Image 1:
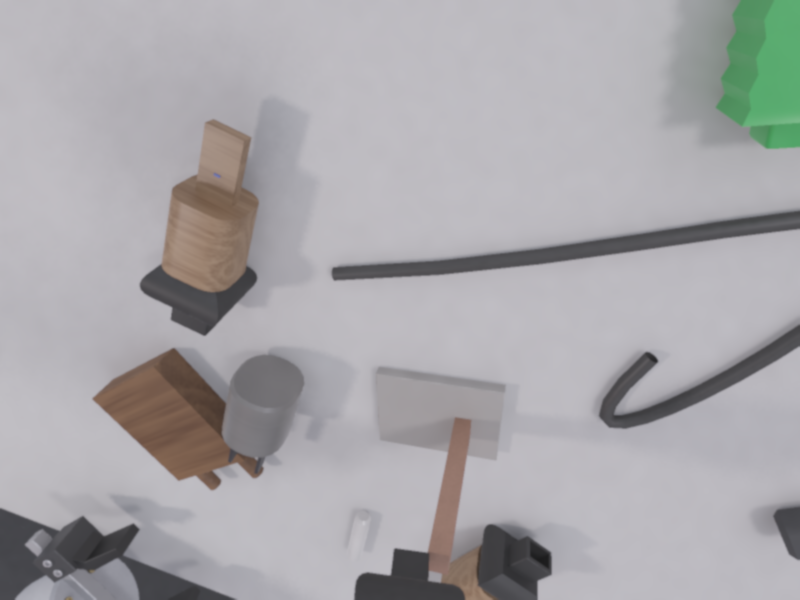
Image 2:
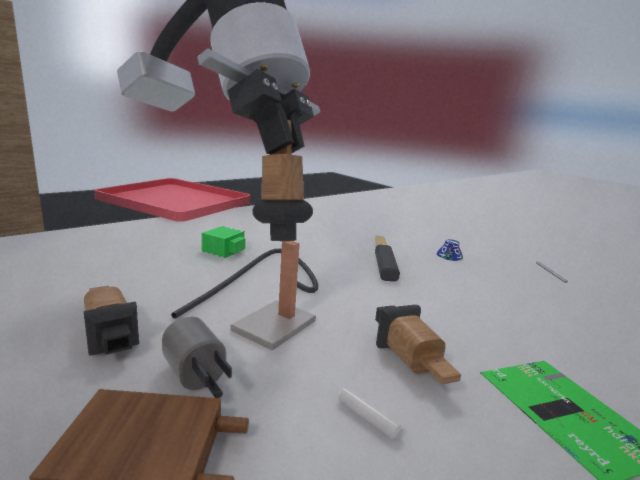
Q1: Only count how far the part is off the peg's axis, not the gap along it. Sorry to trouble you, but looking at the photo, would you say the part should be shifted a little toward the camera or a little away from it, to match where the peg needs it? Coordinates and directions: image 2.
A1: away
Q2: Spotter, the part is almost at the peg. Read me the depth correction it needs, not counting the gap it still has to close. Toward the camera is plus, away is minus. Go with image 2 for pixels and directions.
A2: -6.6 mm
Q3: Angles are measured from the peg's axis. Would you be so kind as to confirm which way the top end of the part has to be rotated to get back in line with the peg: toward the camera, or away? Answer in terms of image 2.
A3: Toward
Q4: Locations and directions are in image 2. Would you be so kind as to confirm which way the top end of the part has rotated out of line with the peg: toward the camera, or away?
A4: Away
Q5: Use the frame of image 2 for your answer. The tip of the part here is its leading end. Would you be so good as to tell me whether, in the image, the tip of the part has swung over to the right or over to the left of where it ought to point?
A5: It has swung 4° over to the right.
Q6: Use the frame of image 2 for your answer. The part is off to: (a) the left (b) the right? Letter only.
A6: a
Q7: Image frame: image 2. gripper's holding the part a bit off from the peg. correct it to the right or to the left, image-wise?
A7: to the right
